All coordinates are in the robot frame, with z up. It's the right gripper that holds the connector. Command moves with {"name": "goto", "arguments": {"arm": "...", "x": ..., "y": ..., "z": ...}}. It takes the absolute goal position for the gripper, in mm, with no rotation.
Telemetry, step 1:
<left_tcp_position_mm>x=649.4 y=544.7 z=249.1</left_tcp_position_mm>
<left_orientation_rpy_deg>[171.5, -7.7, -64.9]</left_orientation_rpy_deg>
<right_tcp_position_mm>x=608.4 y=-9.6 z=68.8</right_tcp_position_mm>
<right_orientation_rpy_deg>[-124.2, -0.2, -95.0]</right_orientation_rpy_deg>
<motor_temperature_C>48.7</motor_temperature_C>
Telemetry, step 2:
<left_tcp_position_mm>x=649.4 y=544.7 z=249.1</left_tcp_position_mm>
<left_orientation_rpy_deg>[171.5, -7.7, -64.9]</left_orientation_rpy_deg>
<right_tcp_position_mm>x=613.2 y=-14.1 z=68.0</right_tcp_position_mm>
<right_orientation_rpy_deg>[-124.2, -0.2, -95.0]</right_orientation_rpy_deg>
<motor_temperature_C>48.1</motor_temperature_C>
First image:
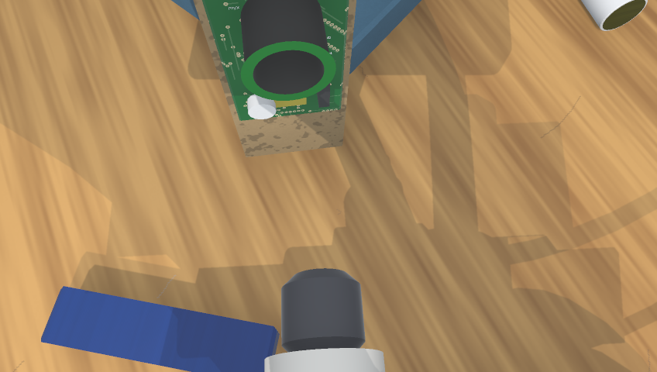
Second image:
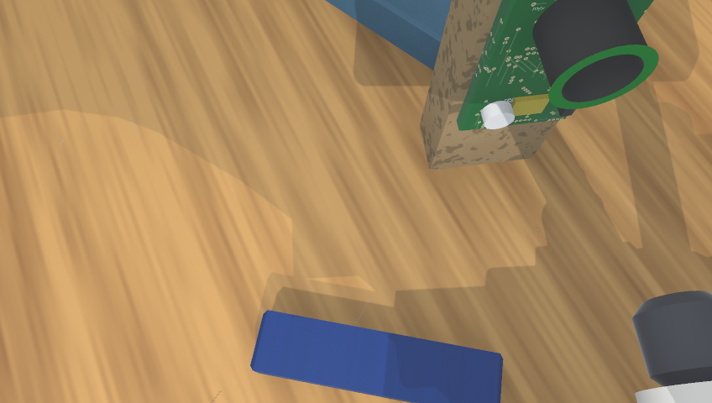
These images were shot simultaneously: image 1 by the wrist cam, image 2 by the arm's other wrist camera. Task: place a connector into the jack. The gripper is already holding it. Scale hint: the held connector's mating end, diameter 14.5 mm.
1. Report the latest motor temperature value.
48.1 C
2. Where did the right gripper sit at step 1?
x=608.4 y=-9.6 z=68.8
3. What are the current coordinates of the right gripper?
x=613.2 y=-14.1 z=68.0
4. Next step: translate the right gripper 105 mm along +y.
{"name": "goto", "arguments": {"arm": "right", "x": 613.2, "y": 90.9, "z": 68.0}}
